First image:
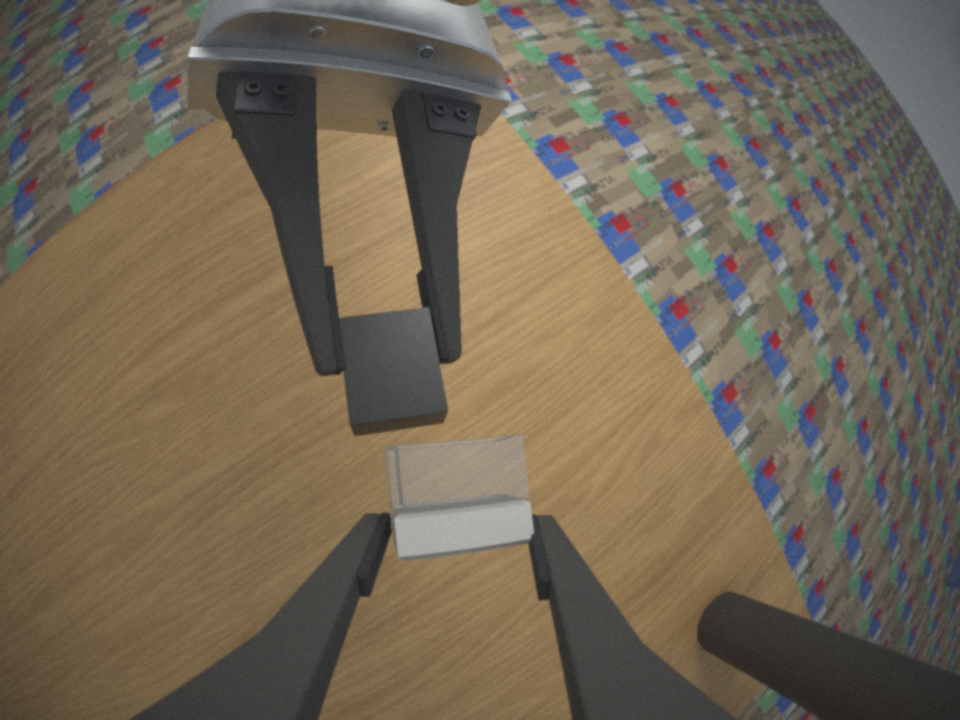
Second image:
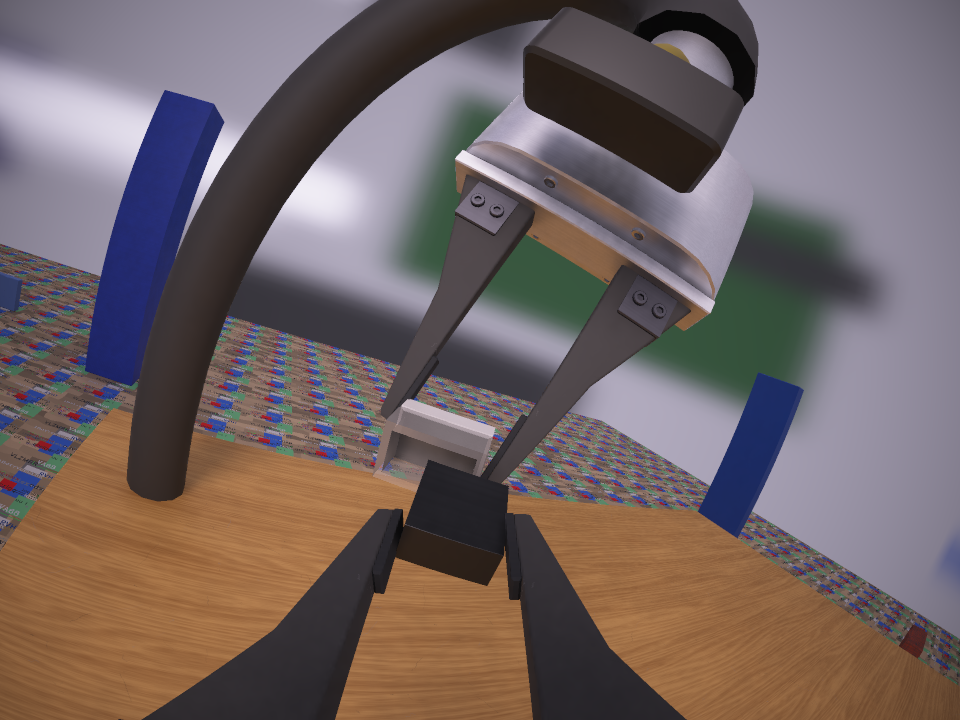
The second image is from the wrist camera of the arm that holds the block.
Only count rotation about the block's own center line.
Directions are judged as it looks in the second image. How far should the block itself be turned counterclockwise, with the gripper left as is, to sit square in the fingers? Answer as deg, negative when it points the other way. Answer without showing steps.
17.1

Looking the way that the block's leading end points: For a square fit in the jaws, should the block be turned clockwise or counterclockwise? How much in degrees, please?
17.1 degrees counterclockwise

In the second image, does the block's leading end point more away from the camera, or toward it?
Away

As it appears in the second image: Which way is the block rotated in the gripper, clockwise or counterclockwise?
Clockwise
